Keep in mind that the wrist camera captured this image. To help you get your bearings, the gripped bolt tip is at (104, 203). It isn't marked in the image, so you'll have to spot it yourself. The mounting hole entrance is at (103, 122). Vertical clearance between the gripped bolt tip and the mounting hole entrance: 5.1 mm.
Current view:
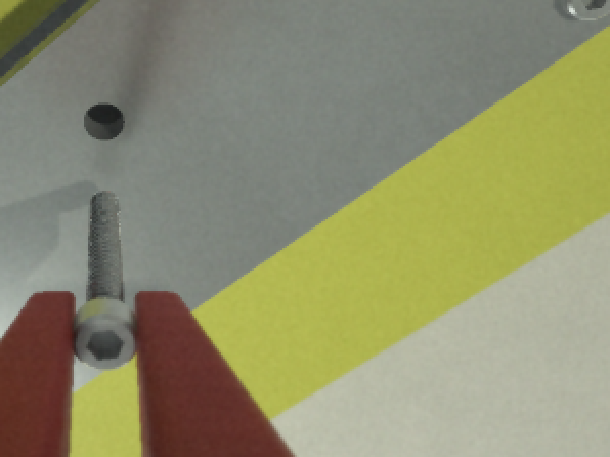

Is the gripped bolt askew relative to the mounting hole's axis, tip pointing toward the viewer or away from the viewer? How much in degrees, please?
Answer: away, 5°
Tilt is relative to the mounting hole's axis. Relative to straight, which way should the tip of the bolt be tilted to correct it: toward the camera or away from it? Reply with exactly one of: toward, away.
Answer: toward
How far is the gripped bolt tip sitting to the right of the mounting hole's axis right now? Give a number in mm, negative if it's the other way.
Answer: +1
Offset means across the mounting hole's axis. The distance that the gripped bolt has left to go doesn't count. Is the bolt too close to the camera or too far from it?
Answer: Too far
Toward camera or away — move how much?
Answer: 9 mm toward the camera.
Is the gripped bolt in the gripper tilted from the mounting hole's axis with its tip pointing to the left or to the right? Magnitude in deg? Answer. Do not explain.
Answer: left, 1°
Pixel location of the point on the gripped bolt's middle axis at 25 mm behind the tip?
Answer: (105, 315)
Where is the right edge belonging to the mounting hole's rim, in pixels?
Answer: (124, 123)
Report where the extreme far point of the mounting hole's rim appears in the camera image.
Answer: (103, 140)
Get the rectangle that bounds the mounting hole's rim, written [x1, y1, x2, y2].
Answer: [83, 103, 124, 140]
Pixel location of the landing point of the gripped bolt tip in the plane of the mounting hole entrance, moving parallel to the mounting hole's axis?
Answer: (105, 184)
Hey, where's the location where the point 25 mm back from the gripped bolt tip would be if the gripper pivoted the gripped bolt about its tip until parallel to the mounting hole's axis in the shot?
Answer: (98, 333)
